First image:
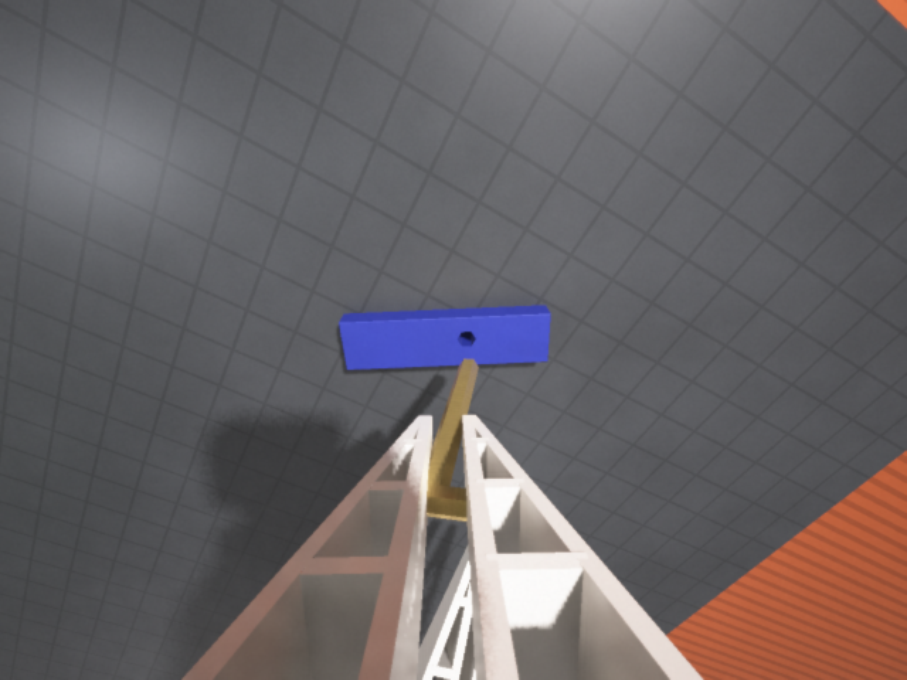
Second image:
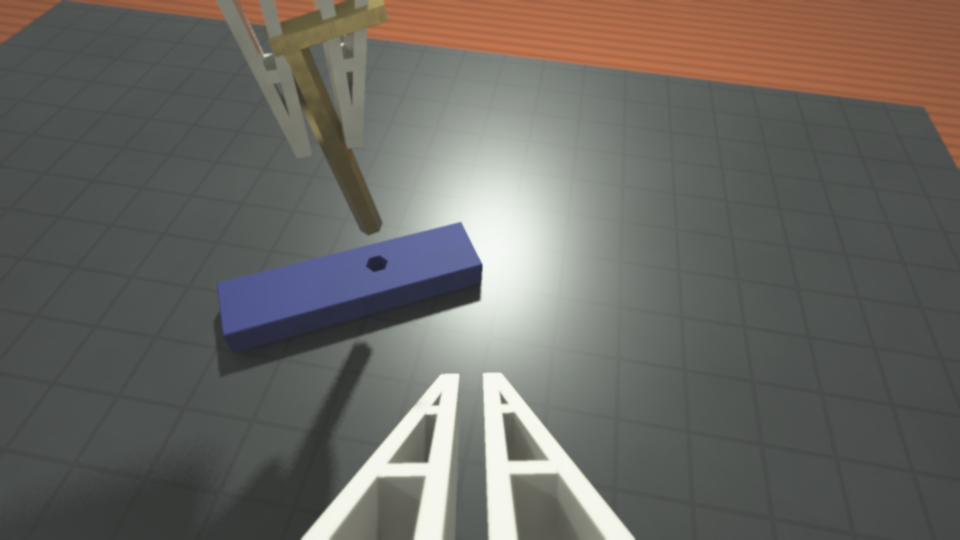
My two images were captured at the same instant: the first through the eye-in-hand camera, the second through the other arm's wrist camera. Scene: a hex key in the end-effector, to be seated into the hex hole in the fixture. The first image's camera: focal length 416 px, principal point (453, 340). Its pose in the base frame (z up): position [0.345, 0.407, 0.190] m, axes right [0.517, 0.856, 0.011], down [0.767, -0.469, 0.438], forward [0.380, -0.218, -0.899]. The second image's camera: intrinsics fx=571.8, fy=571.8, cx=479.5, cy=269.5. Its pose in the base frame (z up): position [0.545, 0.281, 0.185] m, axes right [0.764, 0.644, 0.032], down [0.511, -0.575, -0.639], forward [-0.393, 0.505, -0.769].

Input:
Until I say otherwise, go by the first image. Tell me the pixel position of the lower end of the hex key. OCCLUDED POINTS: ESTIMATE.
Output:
(469, 366)

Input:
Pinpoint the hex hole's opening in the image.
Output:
(466, 339)

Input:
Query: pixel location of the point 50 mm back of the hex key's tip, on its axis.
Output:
(447, 440)

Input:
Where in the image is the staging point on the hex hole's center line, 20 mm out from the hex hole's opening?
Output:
(468, 359)

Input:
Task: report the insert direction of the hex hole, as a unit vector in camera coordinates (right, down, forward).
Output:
[-0.01, -0.44, 0.90]

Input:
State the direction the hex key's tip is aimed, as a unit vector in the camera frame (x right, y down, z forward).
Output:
[0.17, -0.42, 0.89]

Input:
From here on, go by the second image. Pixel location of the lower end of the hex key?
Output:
(372, 227)

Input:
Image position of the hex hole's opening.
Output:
(376, 263)

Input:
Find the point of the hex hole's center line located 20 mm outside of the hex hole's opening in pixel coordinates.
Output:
(371, 228)

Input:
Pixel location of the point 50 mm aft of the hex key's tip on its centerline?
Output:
(322, 116)

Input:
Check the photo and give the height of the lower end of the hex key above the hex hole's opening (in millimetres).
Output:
22 mm

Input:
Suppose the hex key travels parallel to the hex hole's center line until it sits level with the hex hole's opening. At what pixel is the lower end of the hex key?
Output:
(378, 267)

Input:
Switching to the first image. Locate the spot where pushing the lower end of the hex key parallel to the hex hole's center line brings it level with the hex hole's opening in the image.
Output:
(466, 342)

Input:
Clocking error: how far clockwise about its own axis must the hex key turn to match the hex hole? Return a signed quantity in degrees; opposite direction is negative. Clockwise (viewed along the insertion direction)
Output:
-1

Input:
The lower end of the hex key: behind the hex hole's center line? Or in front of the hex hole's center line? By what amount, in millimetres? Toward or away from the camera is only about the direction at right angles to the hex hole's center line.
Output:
behind, 2 mm

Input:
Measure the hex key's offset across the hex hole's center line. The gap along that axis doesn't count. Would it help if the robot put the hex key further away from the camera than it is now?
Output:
No

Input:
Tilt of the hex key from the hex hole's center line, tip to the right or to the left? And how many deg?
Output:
right, 10°

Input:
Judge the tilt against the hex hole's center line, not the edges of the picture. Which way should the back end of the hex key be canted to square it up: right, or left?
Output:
It should be canted right.

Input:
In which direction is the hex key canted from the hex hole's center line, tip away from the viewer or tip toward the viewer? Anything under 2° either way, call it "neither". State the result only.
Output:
neither
